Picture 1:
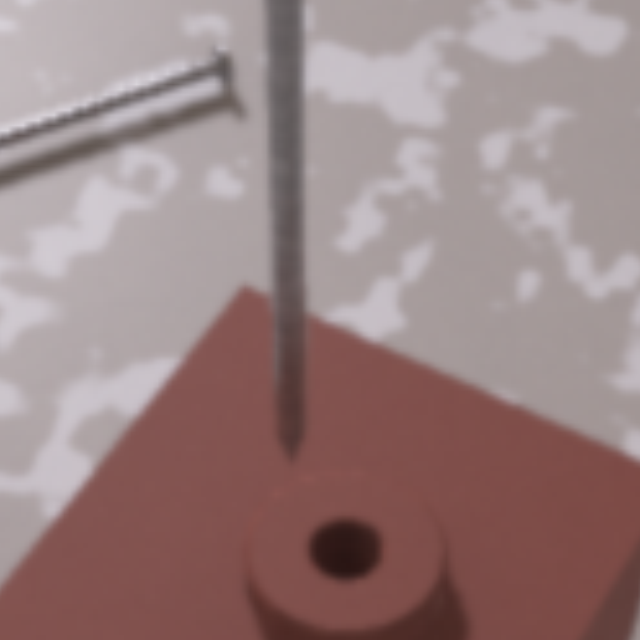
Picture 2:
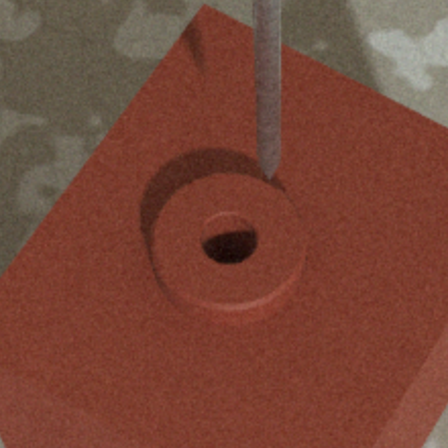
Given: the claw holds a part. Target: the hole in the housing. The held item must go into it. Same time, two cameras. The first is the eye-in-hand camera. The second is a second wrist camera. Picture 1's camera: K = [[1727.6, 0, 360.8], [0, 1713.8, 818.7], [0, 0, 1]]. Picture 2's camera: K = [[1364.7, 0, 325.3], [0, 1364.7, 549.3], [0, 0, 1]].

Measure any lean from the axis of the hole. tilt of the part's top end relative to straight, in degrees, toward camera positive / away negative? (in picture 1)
-2.2°
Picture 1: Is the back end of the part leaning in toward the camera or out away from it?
away
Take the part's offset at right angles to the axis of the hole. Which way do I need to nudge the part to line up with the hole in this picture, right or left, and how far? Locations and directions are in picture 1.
Right, 3.4 mm
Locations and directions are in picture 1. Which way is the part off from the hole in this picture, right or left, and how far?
Left, 3.4 mm
